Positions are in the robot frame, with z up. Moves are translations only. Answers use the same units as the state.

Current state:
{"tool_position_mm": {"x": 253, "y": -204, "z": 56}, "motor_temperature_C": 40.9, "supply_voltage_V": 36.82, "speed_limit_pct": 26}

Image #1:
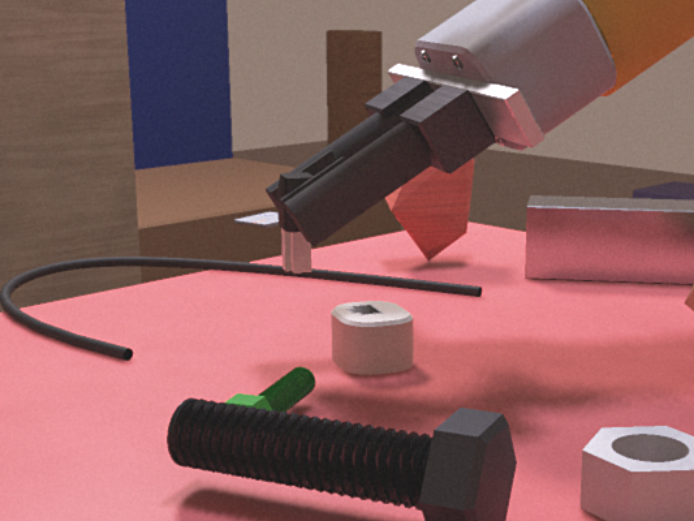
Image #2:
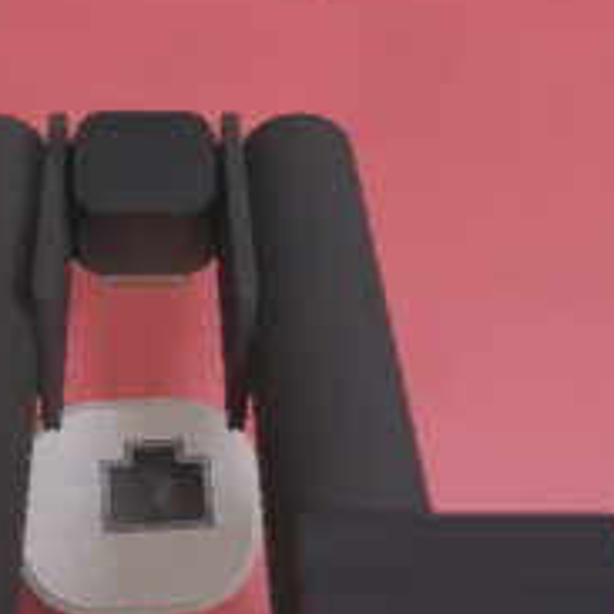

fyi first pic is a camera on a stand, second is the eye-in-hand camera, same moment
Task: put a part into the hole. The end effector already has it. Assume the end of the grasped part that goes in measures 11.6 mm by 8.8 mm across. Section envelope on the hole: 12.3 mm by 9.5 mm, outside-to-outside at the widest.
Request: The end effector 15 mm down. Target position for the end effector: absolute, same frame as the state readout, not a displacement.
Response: {"x": 253, "y": -204, "z": 41}
